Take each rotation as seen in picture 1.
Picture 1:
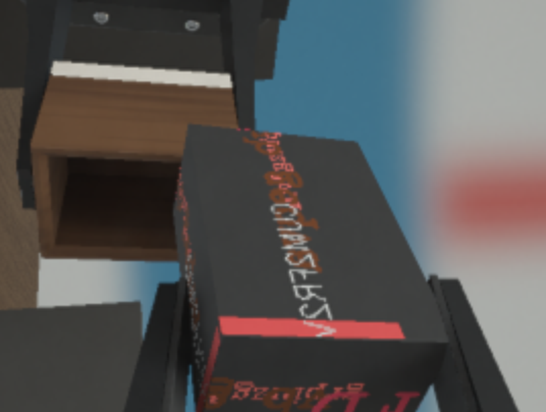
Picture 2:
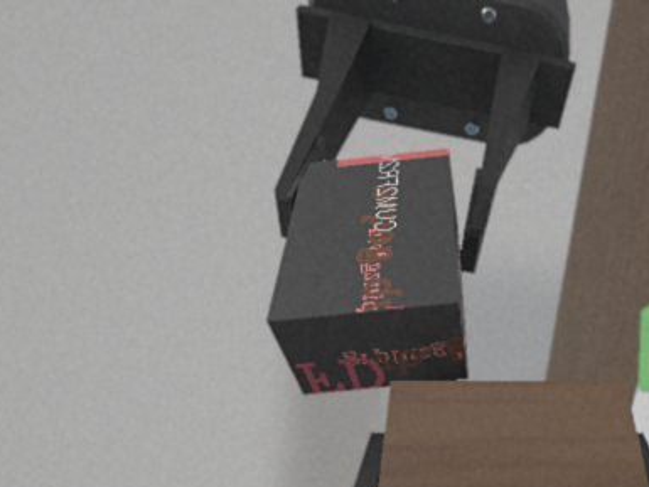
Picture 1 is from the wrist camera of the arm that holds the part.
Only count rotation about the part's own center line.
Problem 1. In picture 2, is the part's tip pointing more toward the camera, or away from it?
Toward

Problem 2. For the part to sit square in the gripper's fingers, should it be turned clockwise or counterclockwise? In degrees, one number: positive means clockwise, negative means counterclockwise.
-13
